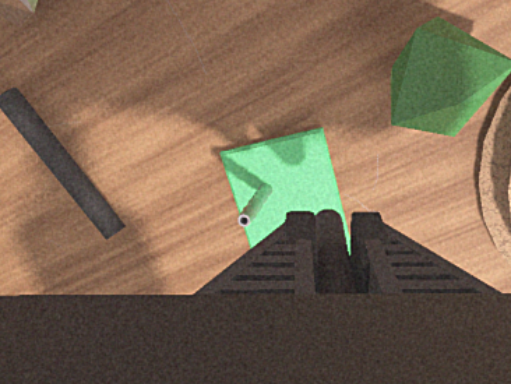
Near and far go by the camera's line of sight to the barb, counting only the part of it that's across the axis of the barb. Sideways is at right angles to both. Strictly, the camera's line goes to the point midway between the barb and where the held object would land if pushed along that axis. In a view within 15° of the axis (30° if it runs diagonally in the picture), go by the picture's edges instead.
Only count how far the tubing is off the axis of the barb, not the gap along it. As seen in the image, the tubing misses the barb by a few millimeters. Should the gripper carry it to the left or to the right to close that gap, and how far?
To the left, 20 mm

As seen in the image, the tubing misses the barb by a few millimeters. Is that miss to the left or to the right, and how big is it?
To the right, 20 mm

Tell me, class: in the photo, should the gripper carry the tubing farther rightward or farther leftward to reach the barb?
It should carry it farther leftward.

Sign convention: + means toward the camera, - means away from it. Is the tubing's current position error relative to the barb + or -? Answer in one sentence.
The error is +.

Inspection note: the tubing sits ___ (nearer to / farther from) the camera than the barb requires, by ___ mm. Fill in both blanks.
Nearer to, 12 mm

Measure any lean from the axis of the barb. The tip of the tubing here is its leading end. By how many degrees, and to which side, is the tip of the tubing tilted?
8° to the left

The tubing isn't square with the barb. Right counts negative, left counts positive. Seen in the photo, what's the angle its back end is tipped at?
-8°

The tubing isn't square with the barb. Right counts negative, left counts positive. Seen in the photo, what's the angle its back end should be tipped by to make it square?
8°
